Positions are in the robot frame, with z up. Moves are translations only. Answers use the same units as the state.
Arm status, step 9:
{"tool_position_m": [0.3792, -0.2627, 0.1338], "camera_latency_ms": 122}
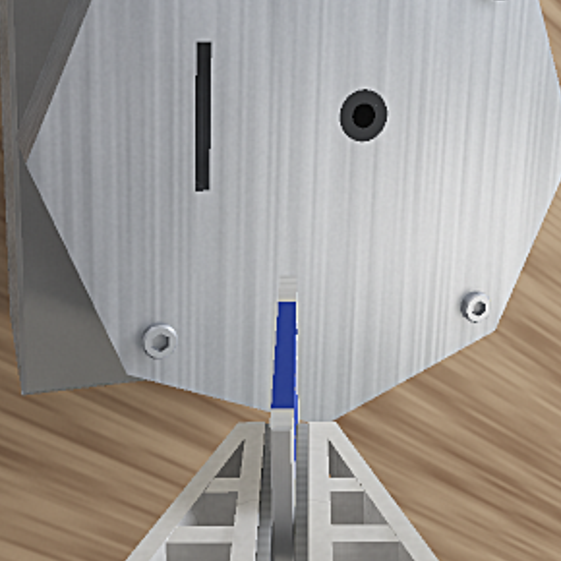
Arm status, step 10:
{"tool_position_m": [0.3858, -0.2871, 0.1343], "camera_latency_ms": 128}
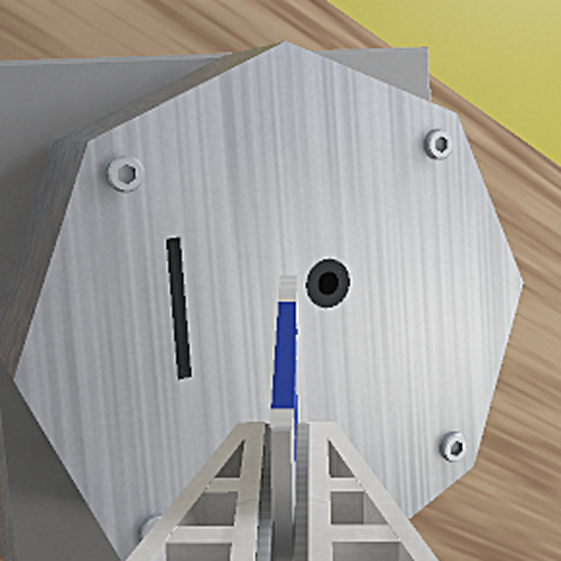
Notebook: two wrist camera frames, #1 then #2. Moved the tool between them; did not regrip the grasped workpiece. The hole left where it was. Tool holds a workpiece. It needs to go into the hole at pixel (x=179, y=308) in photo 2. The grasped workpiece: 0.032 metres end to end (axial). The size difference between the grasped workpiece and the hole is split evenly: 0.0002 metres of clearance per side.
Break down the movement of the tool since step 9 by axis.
[0.0066, -0.0244, 0.0005]
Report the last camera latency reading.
128 ms
